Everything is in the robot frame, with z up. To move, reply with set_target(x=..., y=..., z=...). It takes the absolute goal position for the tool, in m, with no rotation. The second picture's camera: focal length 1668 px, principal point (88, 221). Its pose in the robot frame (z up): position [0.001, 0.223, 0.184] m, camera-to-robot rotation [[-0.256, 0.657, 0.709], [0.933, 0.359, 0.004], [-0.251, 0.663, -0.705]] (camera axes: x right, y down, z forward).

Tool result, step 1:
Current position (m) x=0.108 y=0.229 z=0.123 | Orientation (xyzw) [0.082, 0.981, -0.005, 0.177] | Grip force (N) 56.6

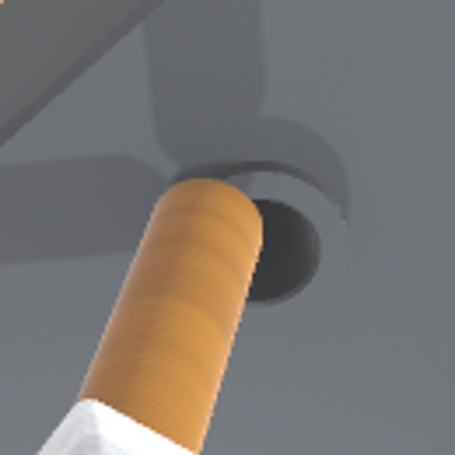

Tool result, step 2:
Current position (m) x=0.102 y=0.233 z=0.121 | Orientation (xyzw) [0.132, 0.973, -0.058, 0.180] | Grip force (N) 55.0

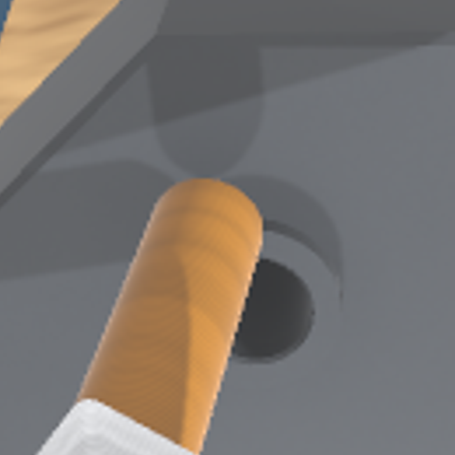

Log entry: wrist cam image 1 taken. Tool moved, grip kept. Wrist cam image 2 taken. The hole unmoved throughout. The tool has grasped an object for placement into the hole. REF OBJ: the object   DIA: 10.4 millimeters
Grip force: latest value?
55.0 N
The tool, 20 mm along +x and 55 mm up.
set_target(x=0.122, y=0.233, z=0.176)
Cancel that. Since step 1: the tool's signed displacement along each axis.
x=-0.006 y=0.004 z=-0.002
